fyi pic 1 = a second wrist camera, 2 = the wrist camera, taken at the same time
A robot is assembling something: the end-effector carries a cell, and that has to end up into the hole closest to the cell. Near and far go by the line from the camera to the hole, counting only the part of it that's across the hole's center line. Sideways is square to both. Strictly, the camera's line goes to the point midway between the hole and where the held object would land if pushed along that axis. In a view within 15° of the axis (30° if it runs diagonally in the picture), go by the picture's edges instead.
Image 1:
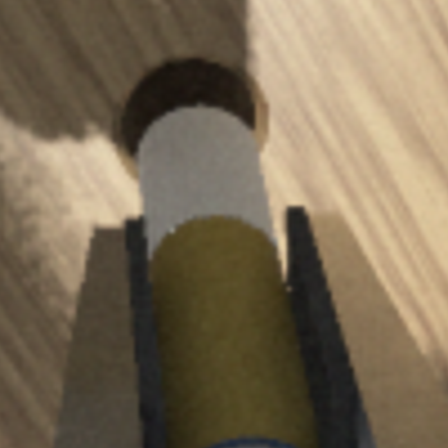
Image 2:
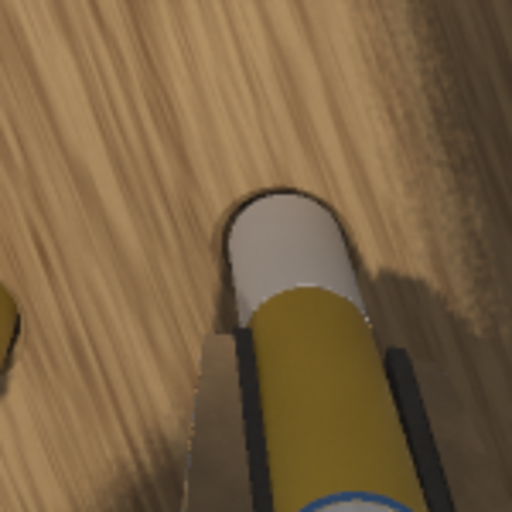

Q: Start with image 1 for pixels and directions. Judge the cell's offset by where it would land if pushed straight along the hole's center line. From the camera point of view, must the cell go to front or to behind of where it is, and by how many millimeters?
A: To front, 2.0 mm

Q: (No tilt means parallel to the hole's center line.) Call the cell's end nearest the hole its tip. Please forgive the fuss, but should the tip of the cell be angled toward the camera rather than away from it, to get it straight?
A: No

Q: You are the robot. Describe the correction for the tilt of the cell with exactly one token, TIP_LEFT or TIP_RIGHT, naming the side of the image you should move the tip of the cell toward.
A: TIP_LEFT

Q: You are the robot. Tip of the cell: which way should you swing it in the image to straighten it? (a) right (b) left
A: b
